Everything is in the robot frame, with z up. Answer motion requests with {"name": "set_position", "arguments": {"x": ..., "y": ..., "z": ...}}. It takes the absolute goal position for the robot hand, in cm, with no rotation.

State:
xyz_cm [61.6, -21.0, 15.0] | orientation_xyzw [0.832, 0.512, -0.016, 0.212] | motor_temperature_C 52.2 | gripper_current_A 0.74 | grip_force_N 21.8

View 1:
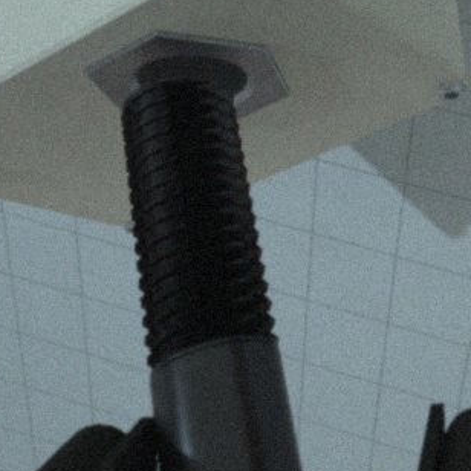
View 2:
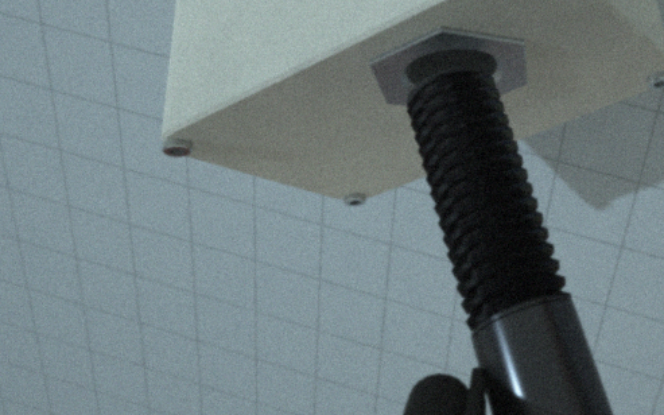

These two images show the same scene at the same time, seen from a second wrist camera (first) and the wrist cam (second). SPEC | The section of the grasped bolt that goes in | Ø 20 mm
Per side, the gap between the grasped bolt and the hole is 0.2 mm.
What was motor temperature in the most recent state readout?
52.2 C
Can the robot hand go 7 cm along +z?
{"name": "set_position", "arguments": {"x": 61.6, "y": -21.0, "z": 22.0}}
